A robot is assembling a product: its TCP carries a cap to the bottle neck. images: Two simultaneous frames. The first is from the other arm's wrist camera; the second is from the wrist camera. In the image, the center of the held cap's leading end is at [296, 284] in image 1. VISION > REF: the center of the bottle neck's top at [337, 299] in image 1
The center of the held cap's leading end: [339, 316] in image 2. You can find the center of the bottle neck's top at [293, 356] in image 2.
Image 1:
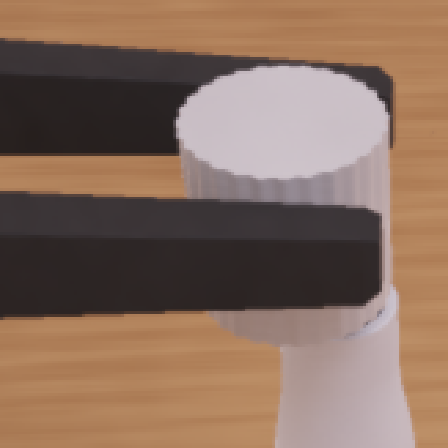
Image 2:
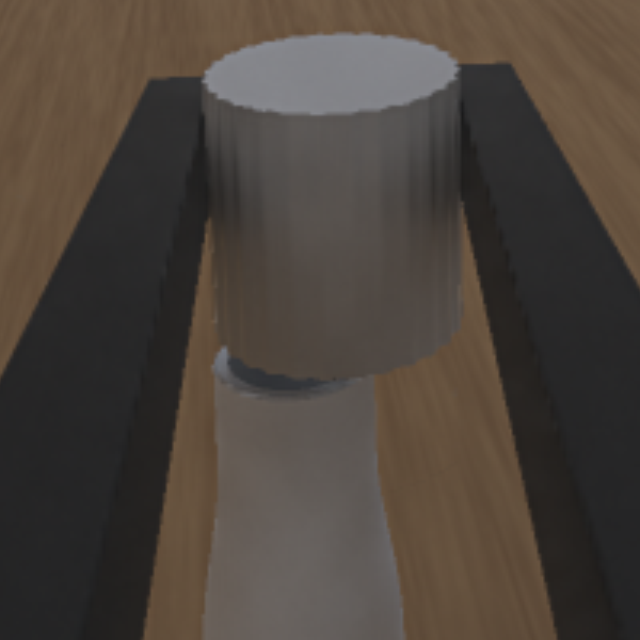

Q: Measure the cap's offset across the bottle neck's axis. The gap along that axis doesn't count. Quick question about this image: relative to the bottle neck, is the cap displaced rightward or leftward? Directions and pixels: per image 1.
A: It's displaced leftward.
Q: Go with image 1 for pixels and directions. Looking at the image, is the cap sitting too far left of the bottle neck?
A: Yes
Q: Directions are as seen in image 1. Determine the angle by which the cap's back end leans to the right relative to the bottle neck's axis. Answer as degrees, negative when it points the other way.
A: 0
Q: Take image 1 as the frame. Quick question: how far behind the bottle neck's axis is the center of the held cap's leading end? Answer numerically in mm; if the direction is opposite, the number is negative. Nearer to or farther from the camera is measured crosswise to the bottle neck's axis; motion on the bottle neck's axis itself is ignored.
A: -3.7
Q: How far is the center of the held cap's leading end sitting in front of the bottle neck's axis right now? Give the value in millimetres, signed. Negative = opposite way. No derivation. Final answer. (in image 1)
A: +3.7
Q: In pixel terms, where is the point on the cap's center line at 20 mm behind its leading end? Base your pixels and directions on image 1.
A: [285, 138]
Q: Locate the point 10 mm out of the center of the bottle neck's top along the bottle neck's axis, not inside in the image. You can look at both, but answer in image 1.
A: [333, 233]
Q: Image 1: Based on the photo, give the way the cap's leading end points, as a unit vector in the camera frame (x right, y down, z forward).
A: [-0.06, 0.73, 0.68]
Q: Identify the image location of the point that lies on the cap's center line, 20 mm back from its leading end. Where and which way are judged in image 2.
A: [332, 97]
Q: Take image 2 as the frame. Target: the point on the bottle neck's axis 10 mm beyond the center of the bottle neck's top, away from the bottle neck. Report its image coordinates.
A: [290, 252]
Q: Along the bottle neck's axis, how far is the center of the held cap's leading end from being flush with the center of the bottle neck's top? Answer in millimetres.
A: 5.7 mm
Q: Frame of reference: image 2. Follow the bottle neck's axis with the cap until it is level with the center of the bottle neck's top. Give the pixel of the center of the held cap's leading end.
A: [341, 376]
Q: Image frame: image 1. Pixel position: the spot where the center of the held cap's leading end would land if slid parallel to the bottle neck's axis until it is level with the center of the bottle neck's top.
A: [299, 321]
